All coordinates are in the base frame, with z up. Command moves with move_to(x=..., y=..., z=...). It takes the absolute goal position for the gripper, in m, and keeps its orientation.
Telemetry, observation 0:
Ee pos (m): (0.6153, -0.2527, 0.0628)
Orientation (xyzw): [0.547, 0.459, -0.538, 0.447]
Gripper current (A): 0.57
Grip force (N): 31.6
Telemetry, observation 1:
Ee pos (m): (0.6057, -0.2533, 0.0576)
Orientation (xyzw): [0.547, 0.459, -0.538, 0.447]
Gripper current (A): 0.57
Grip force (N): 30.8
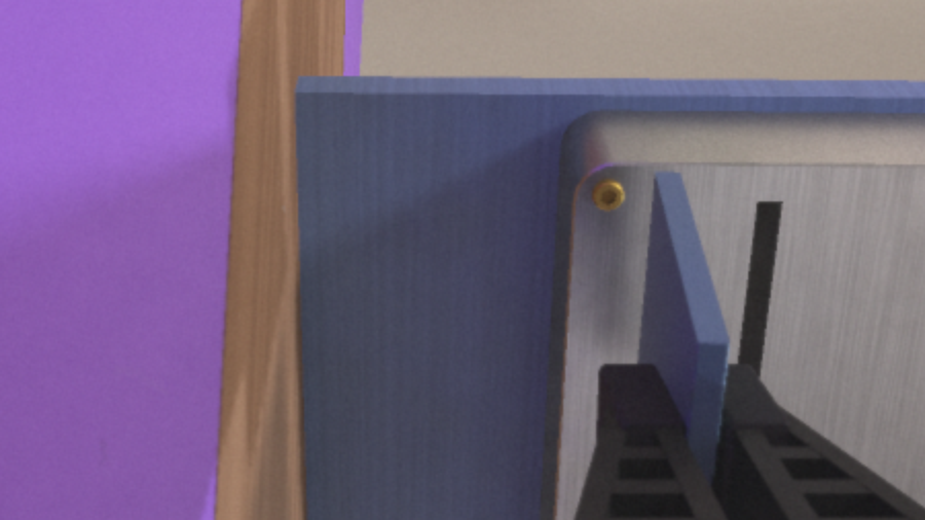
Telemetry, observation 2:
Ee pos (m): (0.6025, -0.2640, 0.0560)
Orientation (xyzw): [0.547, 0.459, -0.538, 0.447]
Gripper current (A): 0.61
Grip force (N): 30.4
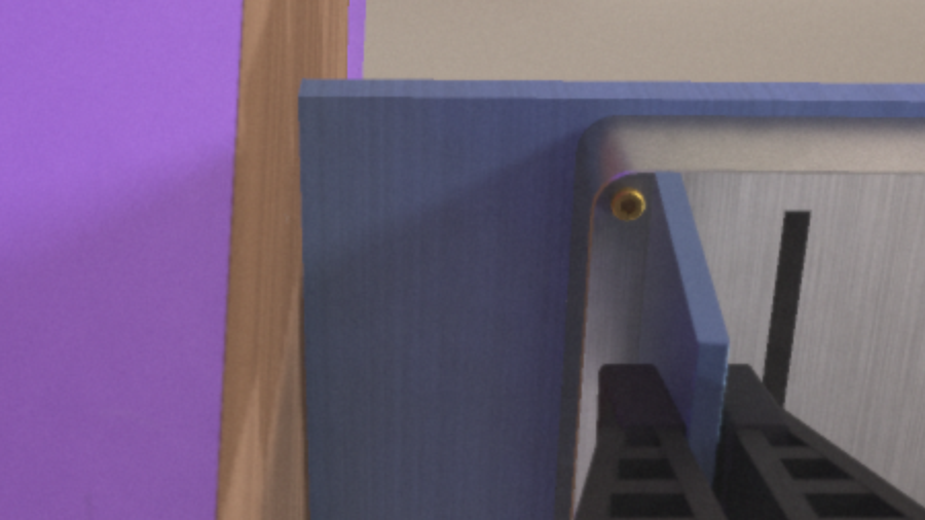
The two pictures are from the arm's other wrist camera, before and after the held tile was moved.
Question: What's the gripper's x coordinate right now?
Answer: 0.6025 m
